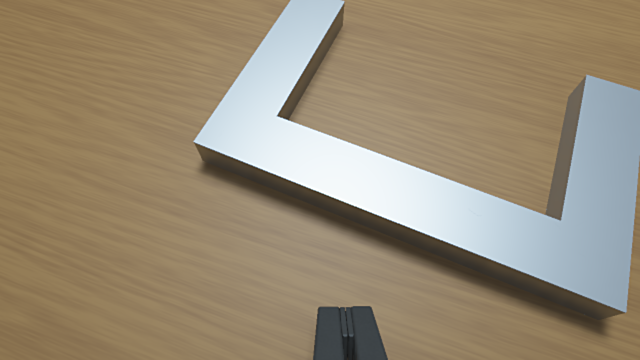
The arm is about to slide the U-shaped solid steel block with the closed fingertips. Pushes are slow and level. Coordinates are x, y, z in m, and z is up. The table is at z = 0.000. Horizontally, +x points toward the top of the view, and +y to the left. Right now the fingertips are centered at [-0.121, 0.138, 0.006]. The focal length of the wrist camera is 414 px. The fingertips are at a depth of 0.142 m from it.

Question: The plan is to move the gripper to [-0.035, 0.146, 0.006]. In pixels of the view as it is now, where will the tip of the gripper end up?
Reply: [320, 115]

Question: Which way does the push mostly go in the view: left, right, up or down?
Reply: up

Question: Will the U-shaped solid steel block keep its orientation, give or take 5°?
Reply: No.

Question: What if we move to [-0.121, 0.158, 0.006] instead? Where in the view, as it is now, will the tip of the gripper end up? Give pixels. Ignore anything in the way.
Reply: [286, 319]
